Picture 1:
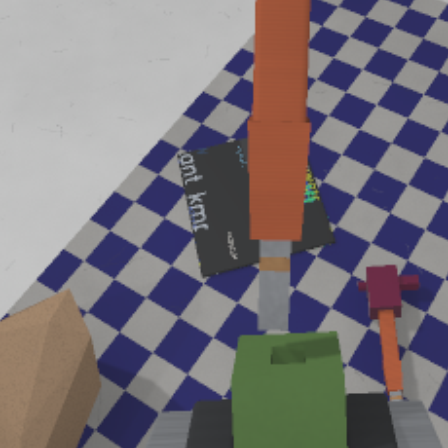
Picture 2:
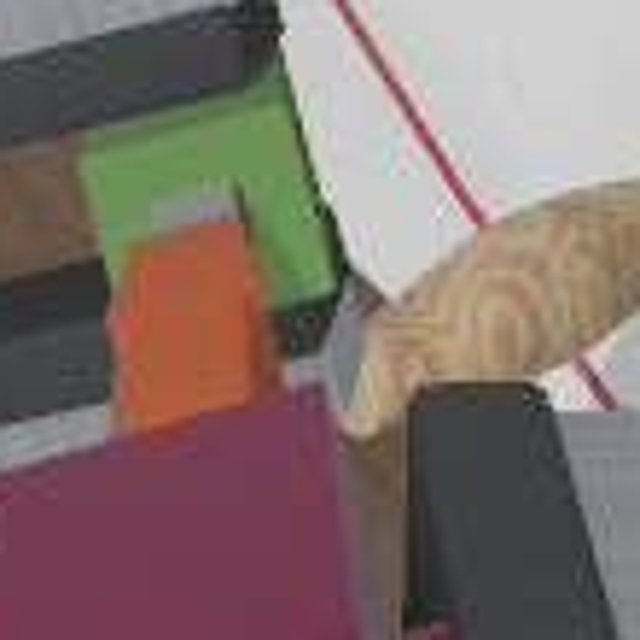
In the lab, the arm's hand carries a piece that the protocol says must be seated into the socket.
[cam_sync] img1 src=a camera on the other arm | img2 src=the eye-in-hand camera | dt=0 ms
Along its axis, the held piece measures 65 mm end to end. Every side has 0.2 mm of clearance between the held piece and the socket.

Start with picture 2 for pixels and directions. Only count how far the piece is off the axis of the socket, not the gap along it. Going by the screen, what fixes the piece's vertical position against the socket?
Bring it lower
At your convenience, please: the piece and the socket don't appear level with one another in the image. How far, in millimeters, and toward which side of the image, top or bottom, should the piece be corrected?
Toward the bottom, 1 mm
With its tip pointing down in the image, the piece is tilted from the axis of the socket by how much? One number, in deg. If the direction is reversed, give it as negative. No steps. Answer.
-4
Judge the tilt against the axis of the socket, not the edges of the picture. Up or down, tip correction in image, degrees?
Down 4°
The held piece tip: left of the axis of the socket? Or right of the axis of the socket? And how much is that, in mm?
0 mm
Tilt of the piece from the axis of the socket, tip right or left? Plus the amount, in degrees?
left, 1°
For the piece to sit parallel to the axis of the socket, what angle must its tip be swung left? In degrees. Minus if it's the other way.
-1
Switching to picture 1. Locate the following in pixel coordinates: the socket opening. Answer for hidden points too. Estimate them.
(288,354)
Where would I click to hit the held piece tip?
(273,323)
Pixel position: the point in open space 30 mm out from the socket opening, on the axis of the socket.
(277,77)
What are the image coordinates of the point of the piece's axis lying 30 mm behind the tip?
(281,43)
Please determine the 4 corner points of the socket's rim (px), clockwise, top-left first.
(271,346), (304,344), (305,363), (270,364)
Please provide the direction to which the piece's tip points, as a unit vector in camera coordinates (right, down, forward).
[-0.03, 1.00, 0.08]
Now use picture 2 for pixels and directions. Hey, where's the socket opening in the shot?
(206,225)
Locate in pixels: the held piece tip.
(198,215)
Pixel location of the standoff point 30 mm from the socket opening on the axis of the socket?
(196,386)
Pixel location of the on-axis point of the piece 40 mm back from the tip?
(196,523)
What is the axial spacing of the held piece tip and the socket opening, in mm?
4 mm
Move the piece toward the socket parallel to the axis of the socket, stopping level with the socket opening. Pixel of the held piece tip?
(199,200)
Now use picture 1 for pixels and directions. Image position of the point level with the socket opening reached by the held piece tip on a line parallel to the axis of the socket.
(274,355)
